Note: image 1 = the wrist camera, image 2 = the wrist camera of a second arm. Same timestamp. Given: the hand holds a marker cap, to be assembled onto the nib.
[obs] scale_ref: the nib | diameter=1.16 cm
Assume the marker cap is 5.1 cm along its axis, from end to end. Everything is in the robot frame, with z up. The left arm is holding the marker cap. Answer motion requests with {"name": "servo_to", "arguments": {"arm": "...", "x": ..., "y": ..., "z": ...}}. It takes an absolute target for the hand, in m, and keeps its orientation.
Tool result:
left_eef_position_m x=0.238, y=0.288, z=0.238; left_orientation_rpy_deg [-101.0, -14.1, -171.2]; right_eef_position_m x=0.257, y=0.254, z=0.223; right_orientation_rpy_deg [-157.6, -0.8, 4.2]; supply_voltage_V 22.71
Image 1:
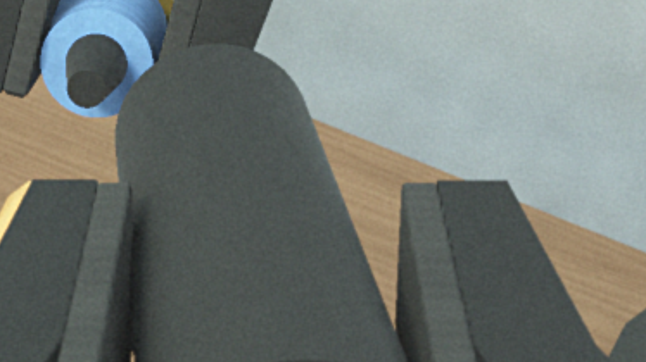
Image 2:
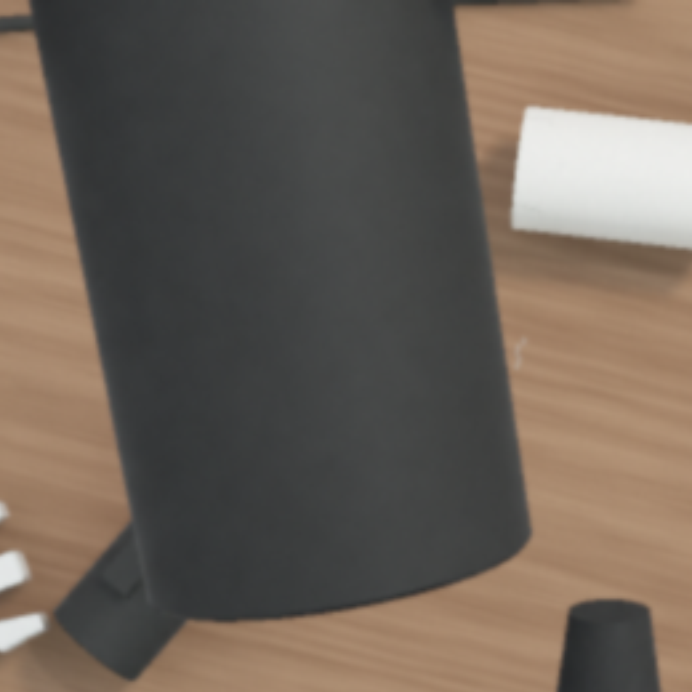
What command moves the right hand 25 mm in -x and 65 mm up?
{"name": "servo_to", "arguments": {"arm": "right", "x": 0.232, "y": 0.254, "z": 0.288}}
